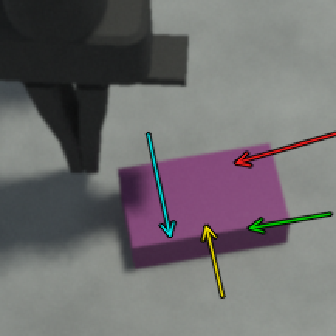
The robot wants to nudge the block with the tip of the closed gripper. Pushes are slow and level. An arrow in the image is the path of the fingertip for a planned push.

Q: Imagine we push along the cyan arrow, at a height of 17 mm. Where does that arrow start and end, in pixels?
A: From [148, 133] to [170, 235]

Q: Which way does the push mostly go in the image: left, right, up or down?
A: down

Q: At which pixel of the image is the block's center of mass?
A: [202, 205]

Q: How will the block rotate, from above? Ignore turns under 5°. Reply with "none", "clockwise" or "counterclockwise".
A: counterclockwise
